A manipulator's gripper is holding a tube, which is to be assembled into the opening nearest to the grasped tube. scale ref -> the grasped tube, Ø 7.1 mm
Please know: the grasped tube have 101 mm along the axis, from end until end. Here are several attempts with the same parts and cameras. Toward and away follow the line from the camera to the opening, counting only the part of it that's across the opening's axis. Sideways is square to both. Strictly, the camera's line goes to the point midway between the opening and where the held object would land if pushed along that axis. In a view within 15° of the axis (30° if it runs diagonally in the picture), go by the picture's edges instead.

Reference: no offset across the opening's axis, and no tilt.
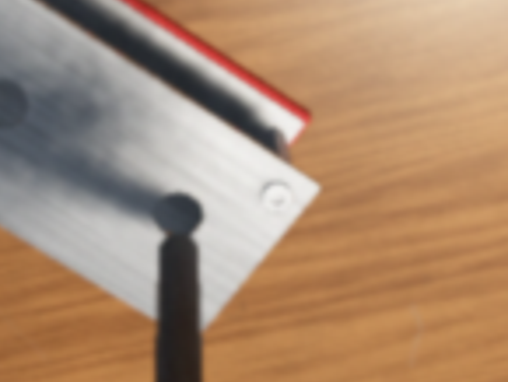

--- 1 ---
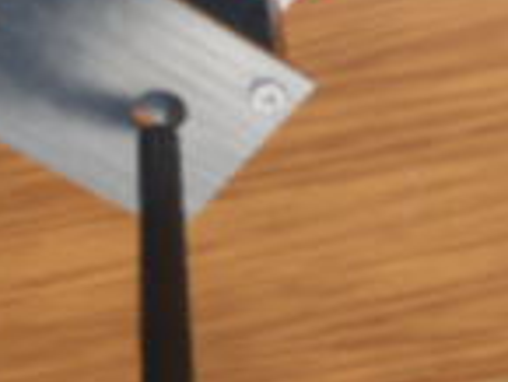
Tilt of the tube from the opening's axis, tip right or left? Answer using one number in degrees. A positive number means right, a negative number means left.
-2

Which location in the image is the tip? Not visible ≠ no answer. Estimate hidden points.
(158, 140)

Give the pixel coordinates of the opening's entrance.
(159, 112)

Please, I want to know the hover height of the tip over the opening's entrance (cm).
0.48 cm

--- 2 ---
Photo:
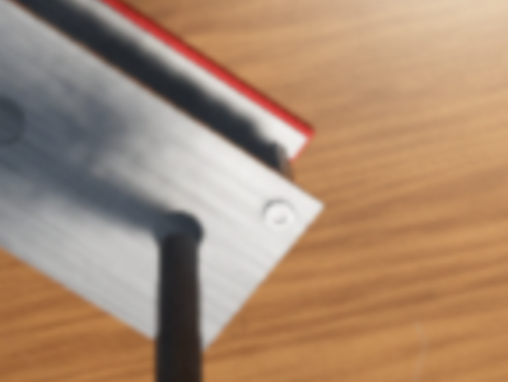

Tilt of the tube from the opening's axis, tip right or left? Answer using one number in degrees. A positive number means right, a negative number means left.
0

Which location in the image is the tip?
(178, 250)

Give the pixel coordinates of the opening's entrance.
(178, 233)

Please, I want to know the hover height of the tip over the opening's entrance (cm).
0.84 cm

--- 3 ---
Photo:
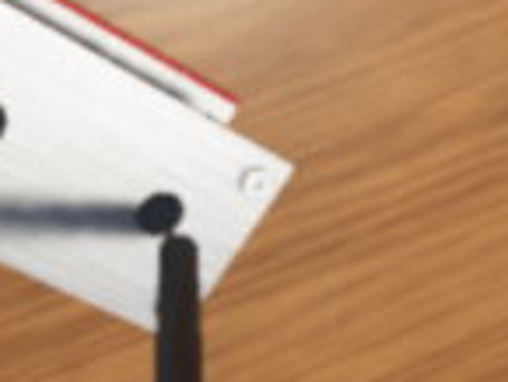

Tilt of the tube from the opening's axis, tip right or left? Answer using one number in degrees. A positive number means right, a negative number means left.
15

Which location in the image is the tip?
(178, 250)

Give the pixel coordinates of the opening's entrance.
(160, 214)

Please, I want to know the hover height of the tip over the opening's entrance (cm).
1.05 cm

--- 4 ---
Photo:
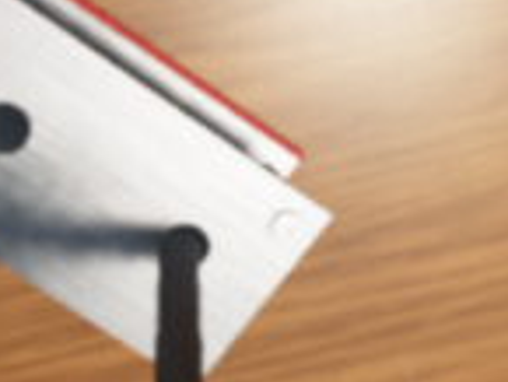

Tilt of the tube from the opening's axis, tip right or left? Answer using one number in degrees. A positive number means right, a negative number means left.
6

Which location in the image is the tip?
(178, 250)

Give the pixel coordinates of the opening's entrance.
(184, 247)

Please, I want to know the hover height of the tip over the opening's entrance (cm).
0.29 cm

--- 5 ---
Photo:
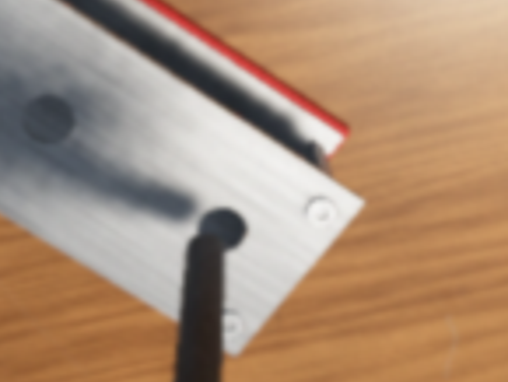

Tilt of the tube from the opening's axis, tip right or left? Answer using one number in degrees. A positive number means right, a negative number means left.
3

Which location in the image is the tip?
(205, 250)

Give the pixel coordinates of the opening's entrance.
(222, 229)

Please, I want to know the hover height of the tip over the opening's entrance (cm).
1.34 cm

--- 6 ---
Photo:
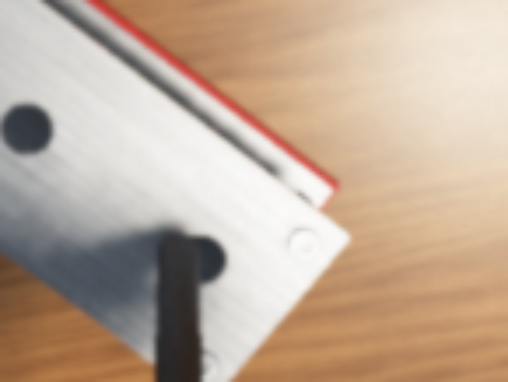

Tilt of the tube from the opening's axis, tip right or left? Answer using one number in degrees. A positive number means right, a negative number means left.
-2

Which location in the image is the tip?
(178, 250)

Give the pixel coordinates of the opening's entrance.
(200, 259)

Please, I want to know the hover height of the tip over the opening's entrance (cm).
0.33 cm
